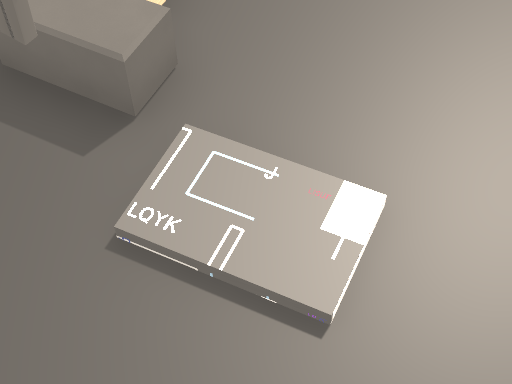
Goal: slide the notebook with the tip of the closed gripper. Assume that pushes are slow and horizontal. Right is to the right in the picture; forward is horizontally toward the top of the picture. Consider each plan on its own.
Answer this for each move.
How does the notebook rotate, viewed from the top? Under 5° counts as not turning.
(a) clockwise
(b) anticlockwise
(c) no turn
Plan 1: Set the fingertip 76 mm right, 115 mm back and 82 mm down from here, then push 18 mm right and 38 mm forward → a
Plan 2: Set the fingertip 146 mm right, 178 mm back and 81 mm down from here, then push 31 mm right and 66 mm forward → b
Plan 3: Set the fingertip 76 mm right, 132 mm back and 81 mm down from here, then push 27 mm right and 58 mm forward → a
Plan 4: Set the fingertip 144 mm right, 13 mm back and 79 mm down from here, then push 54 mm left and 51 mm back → b
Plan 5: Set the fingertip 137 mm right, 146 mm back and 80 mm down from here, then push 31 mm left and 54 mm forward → a
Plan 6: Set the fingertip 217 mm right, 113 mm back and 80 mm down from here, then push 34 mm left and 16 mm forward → c
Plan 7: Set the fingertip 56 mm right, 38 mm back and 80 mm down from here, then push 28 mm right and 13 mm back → c
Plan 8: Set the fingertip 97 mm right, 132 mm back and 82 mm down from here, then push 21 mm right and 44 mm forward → a
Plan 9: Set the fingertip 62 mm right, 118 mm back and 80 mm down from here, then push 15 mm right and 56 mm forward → a
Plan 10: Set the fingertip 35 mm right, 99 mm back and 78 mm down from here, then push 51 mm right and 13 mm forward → a
